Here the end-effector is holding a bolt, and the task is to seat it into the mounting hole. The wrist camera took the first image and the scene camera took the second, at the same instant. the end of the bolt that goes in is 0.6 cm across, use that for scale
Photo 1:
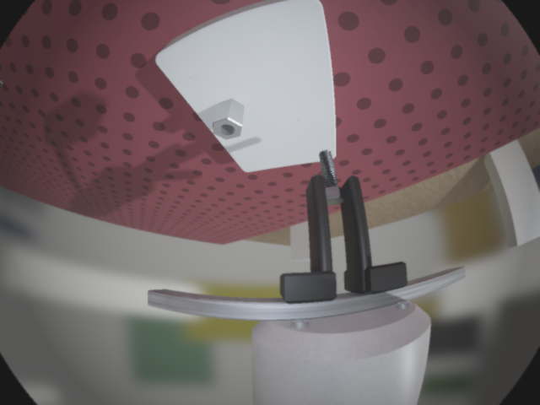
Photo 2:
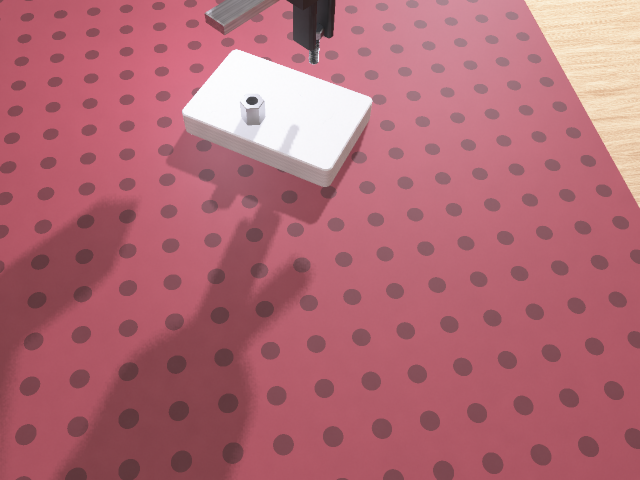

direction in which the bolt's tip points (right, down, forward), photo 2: [-0.03, 0.53, 0.85]
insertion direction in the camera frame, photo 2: [-0.02, 0.53, 0.85]
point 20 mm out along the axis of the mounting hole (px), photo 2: [249, 73]
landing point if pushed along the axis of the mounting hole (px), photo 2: [313, 69]
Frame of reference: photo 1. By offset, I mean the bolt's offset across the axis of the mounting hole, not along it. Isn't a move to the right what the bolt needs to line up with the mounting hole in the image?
No
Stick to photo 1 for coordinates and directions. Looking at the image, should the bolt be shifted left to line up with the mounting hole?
Yes
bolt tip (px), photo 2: [313, 61]
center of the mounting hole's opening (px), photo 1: [226, 130]
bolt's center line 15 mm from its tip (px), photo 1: [330, 183]
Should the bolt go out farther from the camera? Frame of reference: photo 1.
No
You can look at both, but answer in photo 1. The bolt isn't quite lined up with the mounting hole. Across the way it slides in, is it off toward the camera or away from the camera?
away
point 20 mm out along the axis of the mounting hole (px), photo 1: [220, 169]
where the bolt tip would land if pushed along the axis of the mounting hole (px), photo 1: [322, 142]
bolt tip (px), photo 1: [325, 153]
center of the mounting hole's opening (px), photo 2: [252, 100]
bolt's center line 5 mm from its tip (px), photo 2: [313, 54]
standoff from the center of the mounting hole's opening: 6 mm
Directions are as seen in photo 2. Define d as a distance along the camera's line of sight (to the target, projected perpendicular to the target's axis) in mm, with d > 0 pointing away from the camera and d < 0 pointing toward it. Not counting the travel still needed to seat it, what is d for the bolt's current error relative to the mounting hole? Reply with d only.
25
